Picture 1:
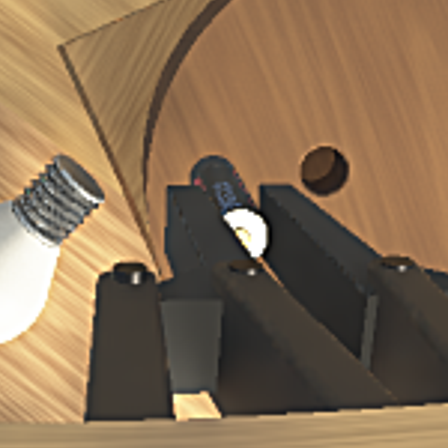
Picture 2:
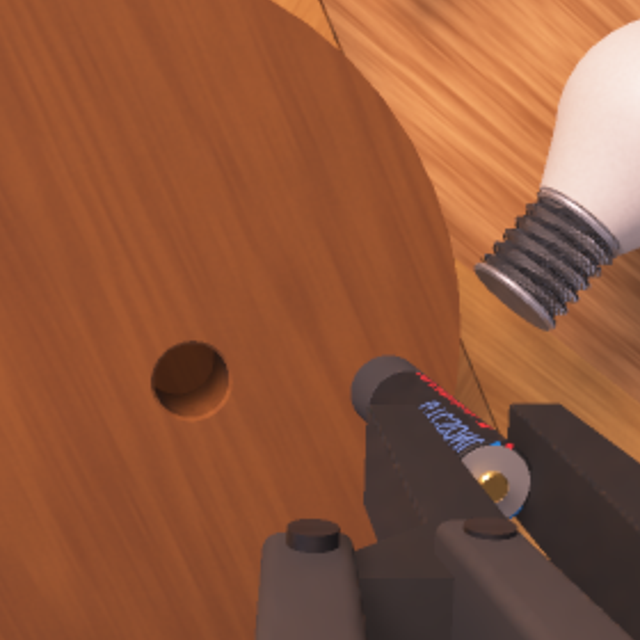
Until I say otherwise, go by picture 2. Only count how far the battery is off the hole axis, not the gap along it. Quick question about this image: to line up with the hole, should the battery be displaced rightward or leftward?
It should be displaced leftward.
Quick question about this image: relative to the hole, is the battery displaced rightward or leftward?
It's displaced rightward.
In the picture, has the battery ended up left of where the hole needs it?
No
